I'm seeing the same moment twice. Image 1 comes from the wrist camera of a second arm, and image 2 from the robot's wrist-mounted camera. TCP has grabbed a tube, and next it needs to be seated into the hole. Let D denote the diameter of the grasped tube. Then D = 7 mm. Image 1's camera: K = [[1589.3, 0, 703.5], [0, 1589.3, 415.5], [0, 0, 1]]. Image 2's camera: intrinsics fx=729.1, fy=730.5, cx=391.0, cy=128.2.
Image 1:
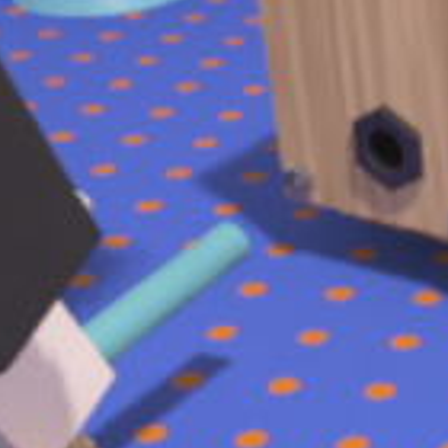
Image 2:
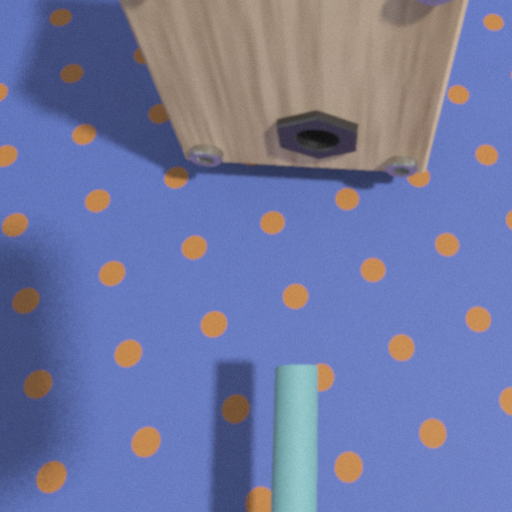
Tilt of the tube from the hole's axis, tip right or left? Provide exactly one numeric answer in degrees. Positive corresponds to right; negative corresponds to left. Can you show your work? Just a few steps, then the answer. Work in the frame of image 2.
Tip at [296, 367]
10 mm back along its center line: [295, 432]
If it were straight, that would be at [290, 432]
The difference has a component of 4.7 px right
At about 6.3 px/mm, that's 4.7 / 6.3 = 0.7 mm
Its back end leans asin(0.7 / 10) = 4° that way, so its tip points left
Answer: -4
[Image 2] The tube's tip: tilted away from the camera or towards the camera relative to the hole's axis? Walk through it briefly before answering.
If it were straight, the tube would be seen about 80° from end-on
It's seen about 84° from end-on
Its back end leans 84 - 80 = 4° away from the camera, so its tip points towards the camera
Answer: Towards
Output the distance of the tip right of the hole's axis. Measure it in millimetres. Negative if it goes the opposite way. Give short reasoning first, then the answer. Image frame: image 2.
Tip at [296, 367], hole at [317, 140]
Gap along the axis ≈ 41.8 mm
Pushed straight in, it lands at [316, 142]
Its miss has a component of 0.4 px left
Scale that way ≈ 5.23 px/mm
Offset = 0.4 / 5.23 = 0.1 mm
Answer: -0.1
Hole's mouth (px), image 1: [384, 151]
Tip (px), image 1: [232, 241]
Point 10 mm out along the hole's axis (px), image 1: [350, 170]
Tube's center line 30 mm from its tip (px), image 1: [113, 332]
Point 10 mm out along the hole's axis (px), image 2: [313, 188]
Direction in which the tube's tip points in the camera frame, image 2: [-0.03, -0.92, 0.40]
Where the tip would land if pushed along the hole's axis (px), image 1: [384, 154]
